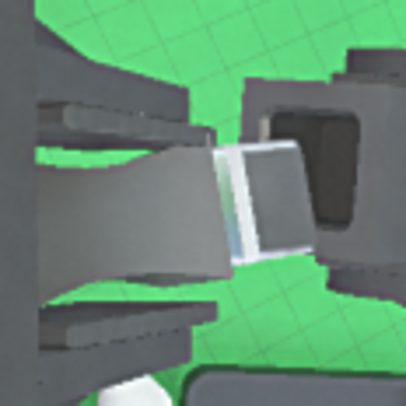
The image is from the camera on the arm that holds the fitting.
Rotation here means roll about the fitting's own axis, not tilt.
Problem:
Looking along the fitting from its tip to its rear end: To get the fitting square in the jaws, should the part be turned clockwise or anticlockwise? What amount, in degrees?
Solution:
6° anticlockwise
